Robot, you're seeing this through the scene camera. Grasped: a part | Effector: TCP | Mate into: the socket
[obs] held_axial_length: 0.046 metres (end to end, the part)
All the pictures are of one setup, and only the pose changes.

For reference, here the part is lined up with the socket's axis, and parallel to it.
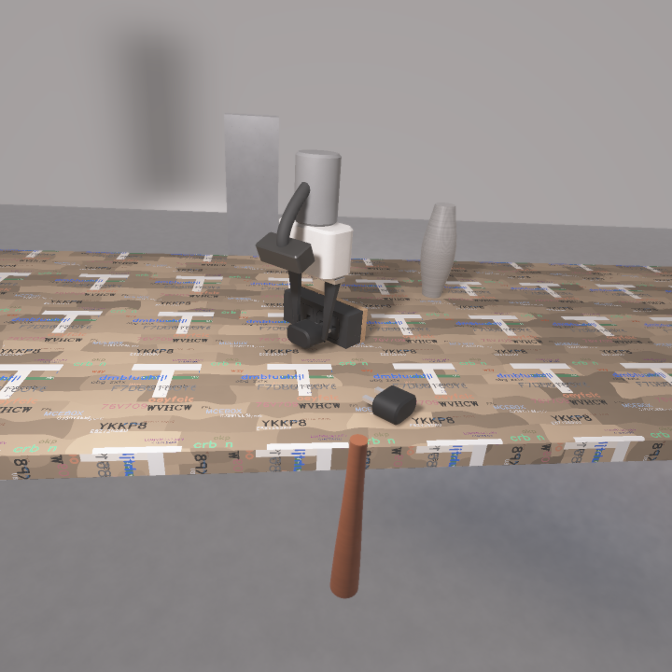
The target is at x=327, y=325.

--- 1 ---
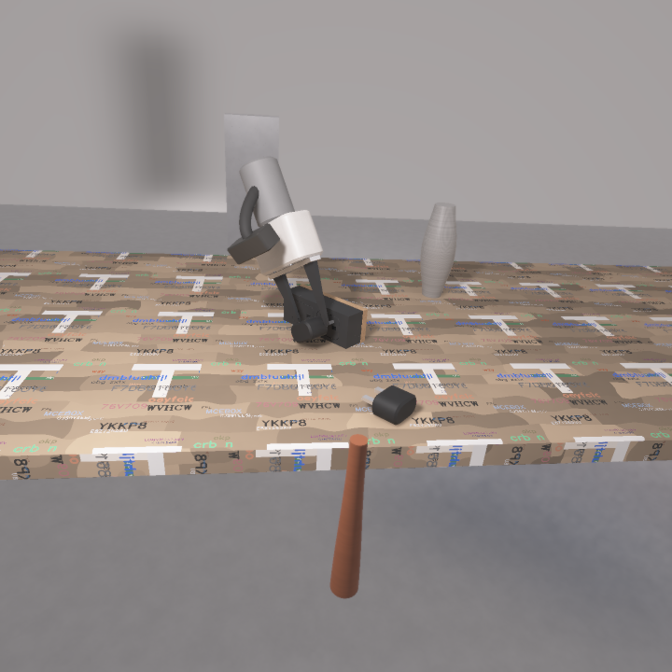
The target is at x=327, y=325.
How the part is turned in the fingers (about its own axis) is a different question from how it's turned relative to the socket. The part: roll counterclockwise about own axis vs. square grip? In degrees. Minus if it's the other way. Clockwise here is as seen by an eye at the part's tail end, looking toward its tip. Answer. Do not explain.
0

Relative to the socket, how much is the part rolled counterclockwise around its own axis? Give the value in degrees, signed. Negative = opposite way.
31

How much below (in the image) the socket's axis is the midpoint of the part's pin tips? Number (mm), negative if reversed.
-2.7

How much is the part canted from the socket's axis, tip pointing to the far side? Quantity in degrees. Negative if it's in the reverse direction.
-3

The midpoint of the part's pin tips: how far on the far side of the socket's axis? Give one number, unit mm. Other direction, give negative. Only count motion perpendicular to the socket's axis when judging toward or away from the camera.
-1.6
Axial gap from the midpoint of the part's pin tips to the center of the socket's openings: 0.9 mm

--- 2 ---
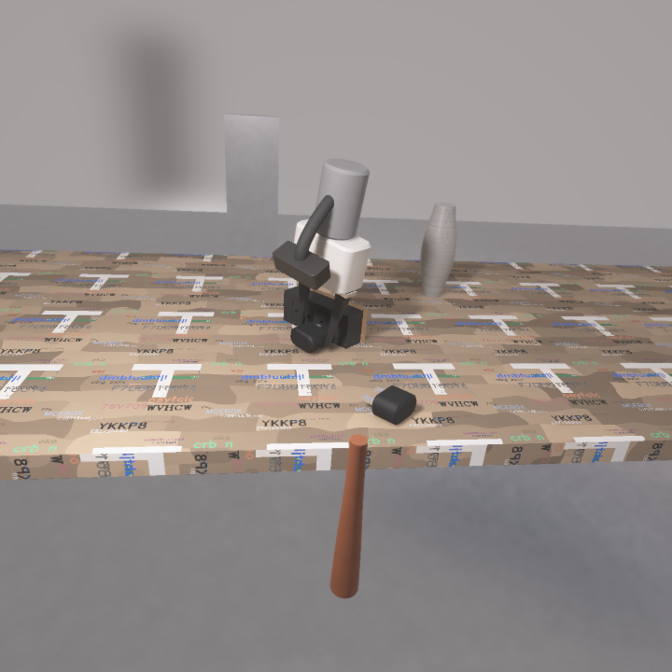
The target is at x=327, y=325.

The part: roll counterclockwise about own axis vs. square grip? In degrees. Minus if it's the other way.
3

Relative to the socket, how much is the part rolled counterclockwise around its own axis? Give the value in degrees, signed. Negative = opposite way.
-7

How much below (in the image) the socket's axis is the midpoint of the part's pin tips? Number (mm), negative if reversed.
4.5

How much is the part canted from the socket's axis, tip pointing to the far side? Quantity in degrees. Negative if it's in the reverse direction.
-1
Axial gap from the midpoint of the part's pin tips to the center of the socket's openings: 4.5 mm

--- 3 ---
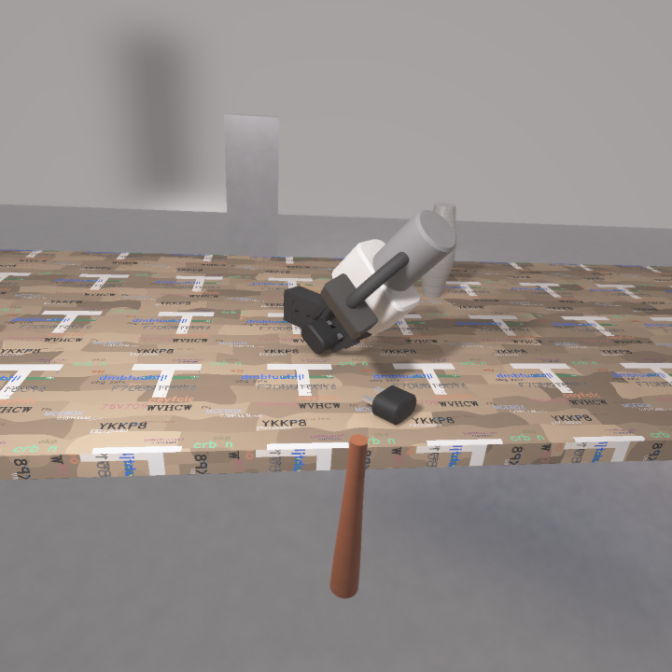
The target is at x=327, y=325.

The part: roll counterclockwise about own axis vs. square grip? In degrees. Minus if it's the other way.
9

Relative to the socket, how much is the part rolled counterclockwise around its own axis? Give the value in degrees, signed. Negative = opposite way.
-31

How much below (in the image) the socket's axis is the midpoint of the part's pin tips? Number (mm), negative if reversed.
8.8

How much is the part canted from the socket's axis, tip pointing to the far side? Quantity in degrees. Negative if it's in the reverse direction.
2

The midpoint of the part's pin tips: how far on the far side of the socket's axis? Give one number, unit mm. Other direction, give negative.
-13.6
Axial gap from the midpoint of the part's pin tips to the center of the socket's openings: 2.1 mm

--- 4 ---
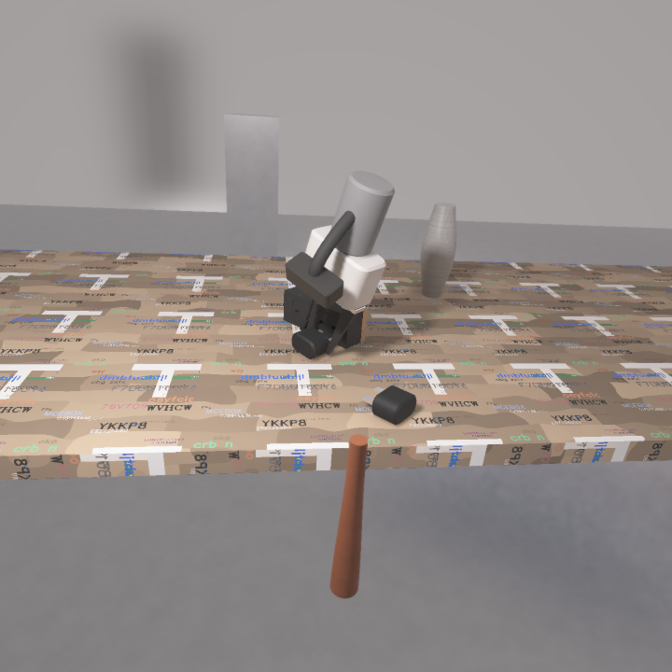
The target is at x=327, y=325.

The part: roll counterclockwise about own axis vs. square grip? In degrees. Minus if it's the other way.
10

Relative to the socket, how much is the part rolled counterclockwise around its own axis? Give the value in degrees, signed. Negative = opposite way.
-8

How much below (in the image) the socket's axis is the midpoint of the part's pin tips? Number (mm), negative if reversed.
12.6

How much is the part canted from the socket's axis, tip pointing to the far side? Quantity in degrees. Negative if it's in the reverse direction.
0

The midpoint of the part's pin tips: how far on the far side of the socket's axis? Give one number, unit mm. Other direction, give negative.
-5.5
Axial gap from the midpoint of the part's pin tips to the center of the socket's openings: 11.6 mm

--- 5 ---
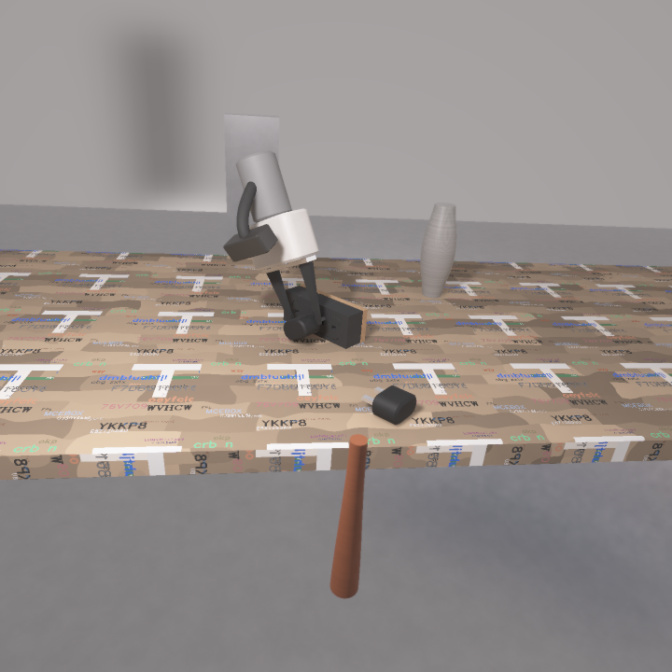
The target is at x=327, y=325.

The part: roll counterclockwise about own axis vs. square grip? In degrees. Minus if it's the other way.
3

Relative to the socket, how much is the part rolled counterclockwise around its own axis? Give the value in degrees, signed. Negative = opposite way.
27

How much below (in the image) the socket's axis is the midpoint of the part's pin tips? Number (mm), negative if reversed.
-11.6

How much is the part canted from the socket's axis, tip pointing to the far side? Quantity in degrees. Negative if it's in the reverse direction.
1

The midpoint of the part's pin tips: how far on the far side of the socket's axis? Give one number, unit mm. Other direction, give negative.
12.8
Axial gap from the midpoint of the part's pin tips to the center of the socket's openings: 0.6 mm

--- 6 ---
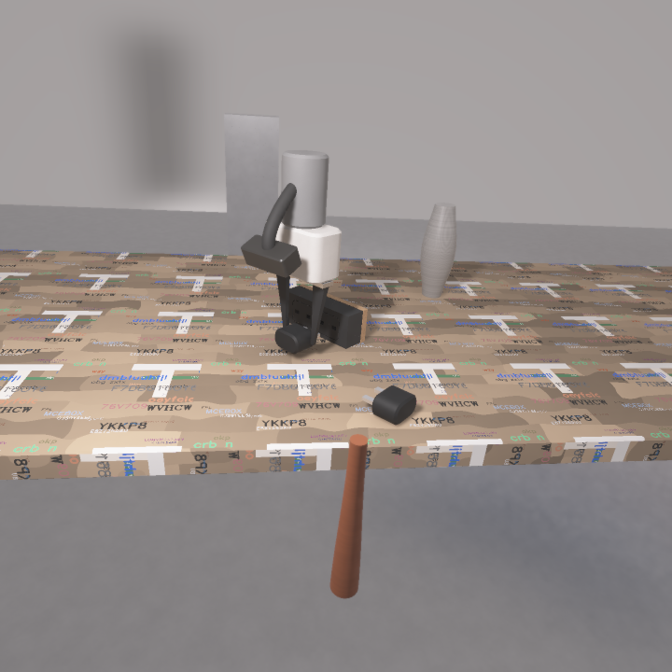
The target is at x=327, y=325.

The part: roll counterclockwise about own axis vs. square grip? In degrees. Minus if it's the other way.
0

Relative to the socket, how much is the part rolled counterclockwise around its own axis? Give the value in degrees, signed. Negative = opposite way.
0

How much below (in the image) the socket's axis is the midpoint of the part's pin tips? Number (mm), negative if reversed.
-0.1

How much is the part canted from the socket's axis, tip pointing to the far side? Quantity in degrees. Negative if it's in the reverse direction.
0

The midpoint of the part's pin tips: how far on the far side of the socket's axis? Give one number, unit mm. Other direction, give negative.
-0.6
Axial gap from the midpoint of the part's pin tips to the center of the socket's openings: 29.1 mm
